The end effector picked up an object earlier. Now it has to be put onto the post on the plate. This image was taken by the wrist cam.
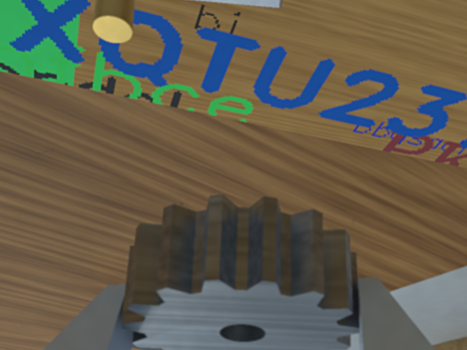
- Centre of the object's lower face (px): [245, 258]
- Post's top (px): [112, 29]
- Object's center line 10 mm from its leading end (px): [243, 313]
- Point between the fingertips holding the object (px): [245, 291]
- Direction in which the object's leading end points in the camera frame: [-0.02, -0.91, 0.41]
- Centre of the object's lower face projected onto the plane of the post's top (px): [247, 115]

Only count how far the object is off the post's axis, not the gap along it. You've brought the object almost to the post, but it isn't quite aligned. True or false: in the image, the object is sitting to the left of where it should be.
False

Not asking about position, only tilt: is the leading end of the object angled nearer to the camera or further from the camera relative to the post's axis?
Further

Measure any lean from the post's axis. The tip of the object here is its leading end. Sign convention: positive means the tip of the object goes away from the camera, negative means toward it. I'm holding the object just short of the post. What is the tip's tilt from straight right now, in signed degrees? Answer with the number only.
5.7

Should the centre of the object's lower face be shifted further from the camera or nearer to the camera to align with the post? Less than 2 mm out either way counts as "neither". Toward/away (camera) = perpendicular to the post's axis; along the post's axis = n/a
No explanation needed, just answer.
Nearer

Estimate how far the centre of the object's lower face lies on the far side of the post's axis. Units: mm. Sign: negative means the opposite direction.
17

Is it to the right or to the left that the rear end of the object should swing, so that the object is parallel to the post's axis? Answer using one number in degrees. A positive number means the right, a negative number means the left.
1.4
